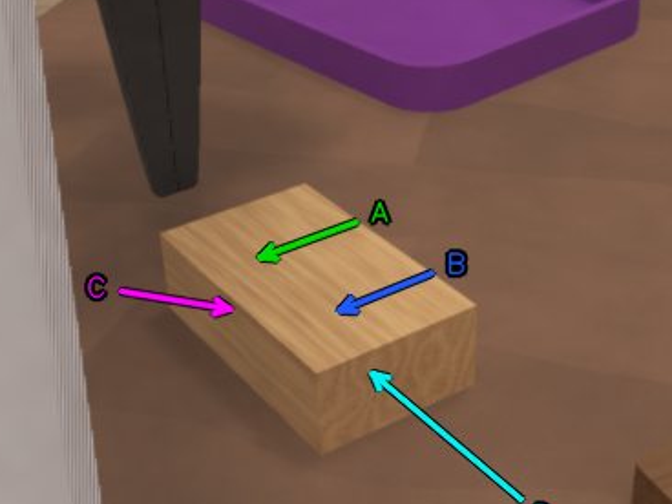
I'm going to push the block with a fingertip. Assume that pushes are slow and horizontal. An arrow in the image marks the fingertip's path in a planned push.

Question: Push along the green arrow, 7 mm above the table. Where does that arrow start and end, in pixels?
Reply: From (356, 222) to (260, 257)

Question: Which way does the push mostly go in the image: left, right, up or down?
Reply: left

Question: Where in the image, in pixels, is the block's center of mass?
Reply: (312, 306)

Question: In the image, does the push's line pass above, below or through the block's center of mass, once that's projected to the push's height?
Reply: Above it

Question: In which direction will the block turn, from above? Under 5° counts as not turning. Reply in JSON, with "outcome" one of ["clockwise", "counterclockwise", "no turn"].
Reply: {"outcome": "counterclockwise"}
